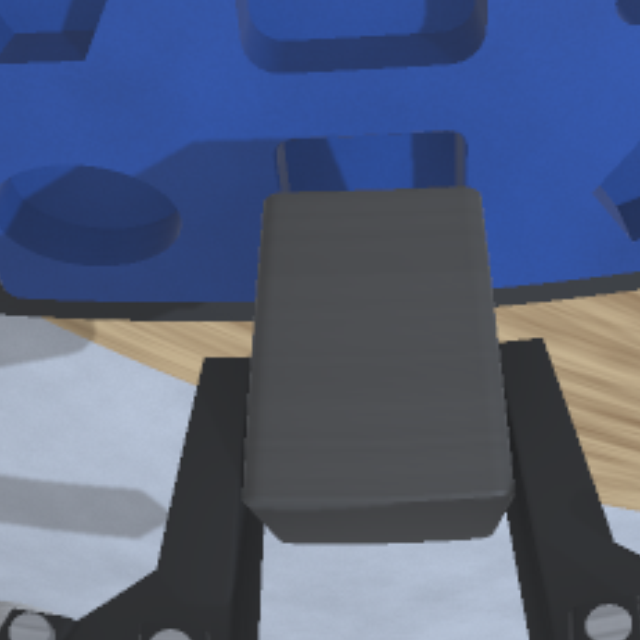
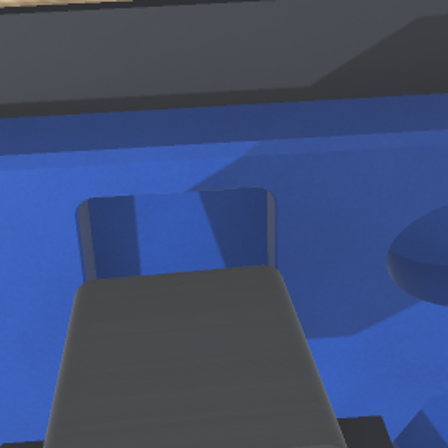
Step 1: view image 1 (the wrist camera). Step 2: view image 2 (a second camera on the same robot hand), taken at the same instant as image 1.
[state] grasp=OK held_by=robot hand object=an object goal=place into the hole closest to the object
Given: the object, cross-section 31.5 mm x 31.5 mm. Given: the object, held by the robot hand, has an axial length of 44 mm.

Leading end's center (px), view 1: (375, 245)
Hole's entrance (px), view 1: (374, 210)
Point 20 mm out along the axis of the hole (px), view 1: (378, 291)
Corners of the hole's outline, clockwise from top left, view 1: (274, 142), (465, 131), (461, 268), (294, 278)
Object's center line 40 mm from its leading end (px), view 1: (381, 494)
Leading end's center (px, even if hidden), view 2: (184, 367)
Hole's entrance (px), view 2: (180, 272)
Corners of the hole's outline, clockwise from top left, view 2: (75, 200), (274, 188), (275, 338), (95, 350)
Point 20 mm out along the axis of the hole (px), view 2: (183, 365)
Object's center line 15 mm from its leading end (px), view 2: (189, 426)
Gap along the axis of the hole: 15.2 mm
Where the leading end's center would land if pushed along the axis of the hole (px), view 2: (182, 298)
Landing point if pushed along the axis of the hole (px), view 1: (372, 186)

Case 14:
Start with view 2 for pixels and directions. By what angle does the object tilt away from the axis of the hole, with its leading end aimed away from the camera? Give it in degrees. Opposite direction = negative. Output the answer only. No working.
+16

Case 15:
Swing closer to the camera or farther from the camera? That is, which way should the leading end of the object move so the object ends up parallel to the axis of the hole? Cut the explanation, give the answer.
Closer

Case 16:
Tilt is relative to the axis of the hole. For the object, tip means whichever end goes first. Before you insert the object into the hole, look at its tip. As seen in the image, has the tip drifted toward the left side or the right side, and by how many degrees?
The left side, 2 degrees

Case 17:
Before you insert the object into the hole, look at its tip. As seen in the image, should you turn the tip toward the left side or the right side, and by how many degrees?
The right side, 2 degrees

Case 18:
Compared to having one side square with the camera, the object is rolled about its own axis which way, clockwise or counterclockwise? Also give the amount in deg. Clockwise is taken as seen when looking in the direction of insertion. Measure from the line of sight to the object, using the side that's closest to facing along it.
Clockwise, 1°

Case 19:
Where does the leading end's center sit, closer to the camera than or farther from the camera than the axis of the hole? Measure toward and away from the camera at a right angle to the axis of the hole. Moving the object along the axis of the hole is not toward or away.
Farther

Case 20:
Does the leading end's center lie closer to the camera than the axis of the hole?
No
